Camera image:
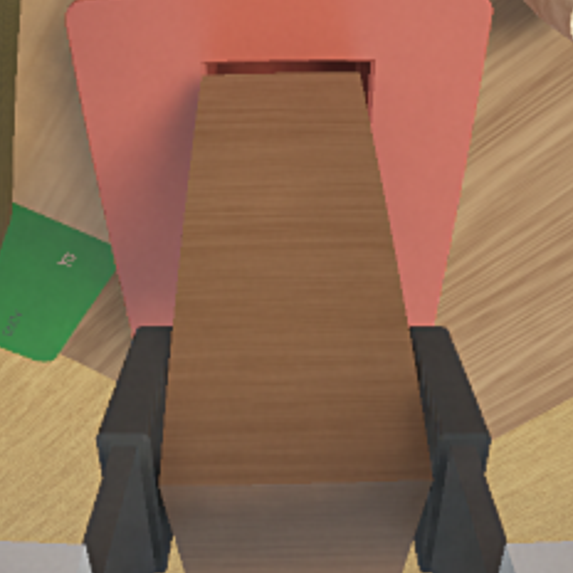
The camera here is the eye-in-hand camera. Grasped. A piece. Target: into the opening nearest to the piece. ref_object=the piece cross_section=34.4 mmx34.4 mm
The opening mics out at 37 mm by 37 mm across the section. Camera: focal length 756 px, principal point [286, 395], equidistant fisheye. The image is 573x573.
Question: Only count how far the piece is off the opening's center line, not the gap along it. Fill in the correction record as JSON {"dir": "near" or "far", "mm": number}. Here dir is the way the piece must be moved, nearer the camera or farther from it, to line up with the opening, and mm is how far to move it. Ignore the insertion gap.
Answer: {"dir": "far", "mm": 1.8}
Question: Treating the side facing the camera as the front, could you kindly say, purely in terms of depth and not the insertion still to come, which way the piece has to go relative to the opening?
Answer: Toward the back
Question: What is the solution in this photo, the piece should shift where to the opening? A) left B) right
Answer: B
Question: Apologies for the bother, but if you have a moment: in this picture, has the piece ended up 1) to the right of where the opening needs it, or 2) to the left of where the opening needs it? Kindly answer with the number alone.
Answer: 2
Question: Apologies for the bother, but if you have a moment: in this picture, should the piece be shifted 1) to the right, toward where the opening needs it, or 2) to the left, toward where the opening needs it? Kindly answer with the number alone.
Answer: 1
